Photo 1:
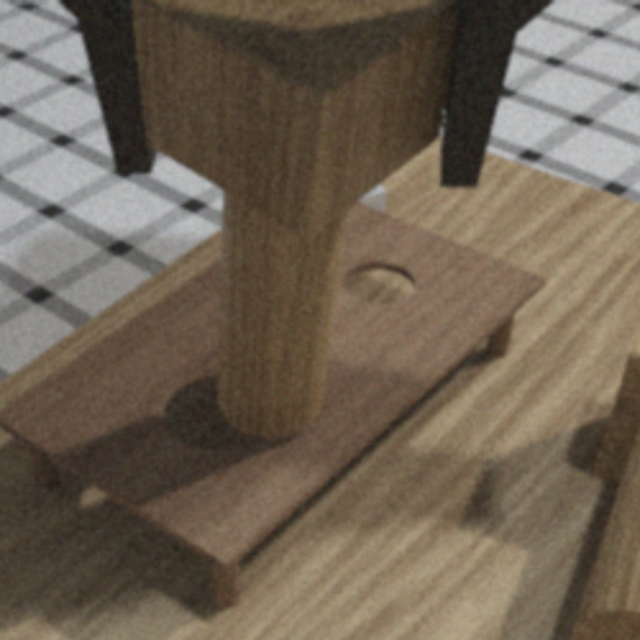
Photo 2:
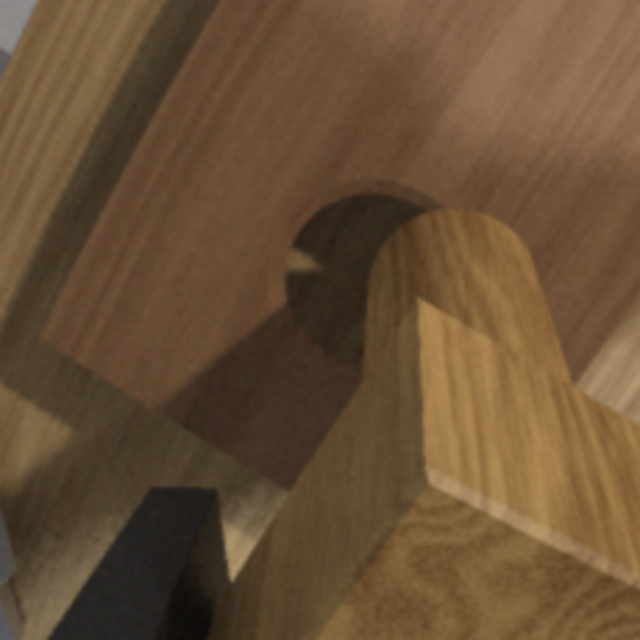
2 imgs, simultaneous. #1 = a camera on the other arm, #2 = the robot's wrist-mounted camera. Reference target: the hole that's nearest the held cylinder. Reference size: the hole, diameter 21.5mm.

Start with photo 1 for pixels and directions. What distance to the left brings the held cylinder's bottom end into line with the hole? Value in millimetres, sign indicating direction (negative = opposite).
9.5
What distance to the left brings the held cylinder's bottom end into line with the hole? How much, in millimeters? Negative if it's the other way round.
9.5
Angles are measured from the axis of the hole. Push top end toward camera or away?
away
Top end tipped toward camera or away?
toward
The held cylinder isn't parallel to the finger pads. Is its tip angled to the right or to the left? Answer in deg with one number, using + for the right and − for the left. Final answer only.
-5
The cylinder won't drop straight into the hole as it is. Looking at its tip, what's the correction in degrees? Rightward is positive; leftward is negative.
+4°
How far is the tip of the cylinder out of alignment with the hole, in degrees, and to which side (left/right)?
4 degrees, left
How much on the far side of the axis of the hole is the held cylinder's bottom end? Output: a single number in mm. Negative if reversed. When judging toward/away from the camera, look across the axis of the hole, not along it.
-1.2
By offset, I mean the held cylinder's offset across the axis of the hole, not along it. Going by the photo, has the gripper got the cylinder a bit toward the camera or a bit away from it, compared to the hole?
A bit toward the camera, 1.2 mm.
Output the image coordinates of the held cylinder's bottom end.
[269, 398]
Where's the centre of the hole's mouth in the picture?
[219, 407]
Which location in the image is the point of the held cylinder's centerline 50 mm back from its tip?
[289, 162]
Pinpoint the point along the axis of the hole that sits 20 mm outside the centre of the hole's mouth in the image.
[213, 318]
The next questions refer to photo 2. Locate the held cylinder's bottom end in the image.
[453, 289]
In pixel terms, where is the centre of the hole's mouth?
[372, 285]
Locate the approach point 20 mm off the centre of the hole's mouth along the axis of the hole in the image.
[350, 337]
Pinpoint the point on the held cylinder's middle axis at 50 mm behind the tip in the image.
[484, 542]
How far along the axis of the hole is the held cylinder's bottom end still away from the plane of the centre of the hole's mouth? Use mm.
2.7 mm
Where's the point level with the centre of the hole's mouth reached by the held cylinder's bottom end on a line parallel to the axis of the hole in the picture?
[454, 283]
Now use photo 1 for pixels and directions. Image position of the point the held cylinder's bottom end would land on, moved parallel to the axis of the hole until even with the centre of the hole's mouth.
[269, 409]
